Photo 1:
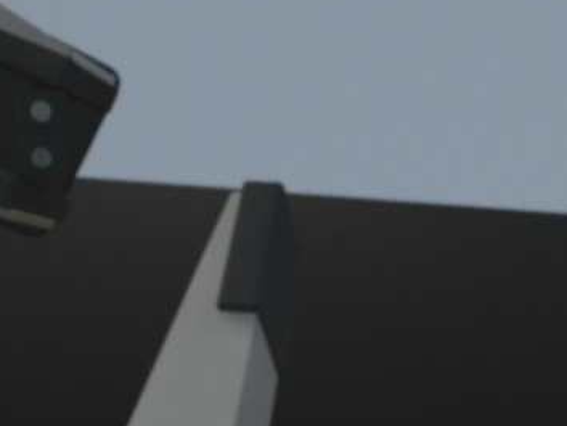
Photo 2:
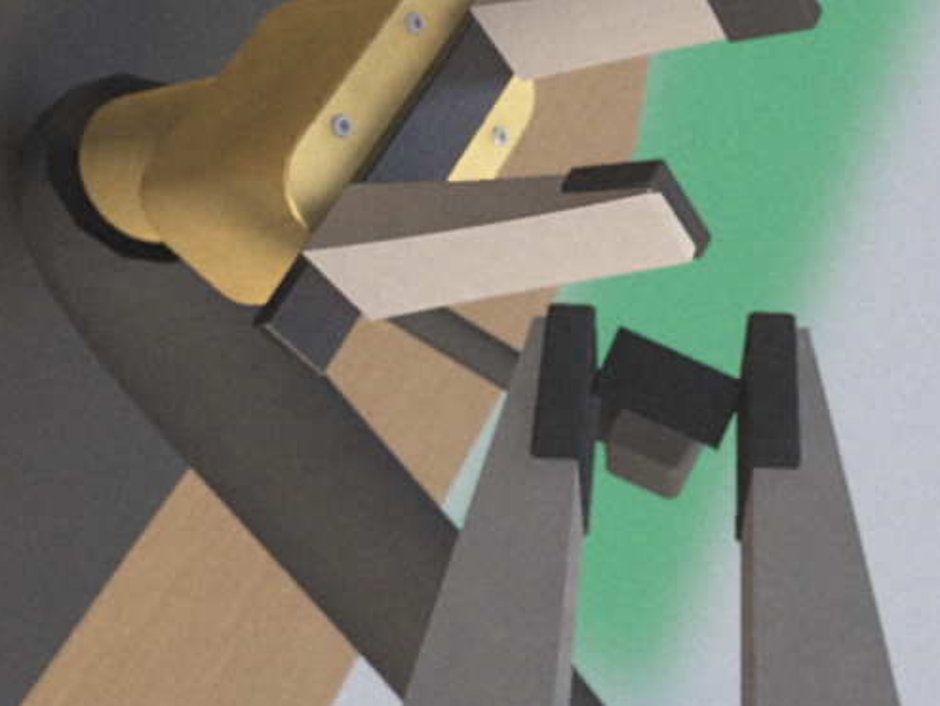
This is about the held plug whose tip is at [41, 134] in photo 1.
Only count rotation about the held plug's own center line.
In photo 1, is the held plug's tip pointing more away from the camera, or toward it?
Toward
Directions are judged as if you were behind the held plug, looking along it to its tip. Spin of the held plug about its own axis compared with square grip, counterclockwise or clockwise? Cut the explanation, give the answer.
Clockwise
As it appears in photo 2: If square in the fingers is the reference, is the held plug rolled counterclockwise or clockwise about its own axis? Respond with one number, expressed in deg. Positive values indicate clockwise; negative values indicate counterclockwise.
22
